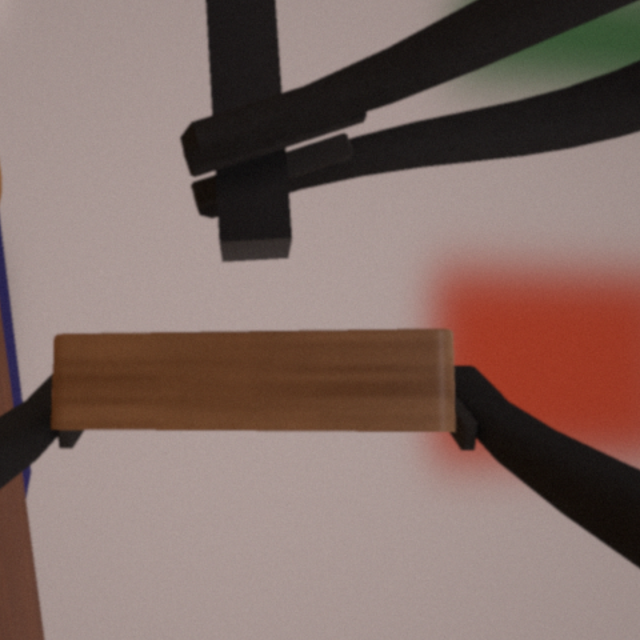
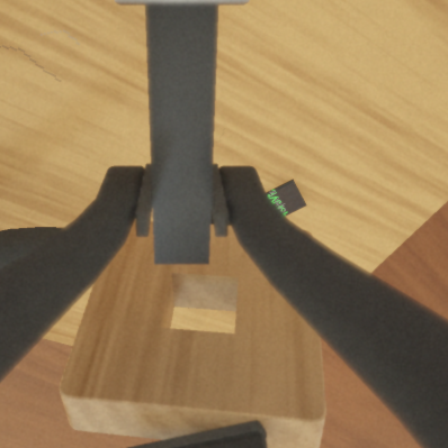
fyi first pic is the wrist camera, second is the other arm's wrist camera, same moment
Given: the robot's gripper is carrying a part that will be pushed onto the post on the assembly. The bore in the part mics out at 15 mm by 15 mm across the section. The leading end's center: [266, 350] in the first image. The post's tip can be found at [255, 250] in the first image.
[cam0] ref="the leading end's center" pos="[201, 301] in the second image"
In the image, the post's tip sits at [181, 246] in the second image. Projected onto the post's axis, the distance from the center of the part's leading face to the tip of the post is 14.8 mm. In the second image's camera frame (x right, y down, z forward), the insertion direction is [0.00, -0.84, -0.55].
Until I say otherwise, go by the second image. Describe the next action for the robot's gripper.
Tilt the part's rear end 3° to the left and 4° nearer to the camera, pivoting on its leading end. Roll it 8° clockwise, as seen from its rear end. Move the part 4.1 mm to the left. Then guide it straight on.
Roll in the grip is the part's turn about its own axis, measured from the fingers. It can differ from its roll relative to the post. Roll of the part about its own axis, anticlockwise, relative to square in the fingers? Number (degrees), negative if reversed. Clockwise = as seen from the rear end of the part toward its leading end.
6
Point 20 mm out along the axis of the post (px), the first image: [263, 382]
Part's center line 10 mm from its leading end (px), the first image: [266, 415]
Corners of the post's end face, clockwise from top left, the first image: [219, 242], [292, 237], [288, 258], [222, 262]
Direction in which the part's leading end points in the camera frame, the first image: [0.00, -1.00, 0.08]
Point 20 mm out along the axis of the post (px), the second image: [181, 315]
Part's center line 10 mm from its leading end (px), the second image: [202, 330]
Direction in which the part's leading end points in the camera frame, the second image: [-0.05, -0.80, -0.60]
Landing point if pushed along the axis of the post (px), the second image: [202, 248]
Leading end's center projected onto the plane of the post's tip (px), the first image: [260, 258]
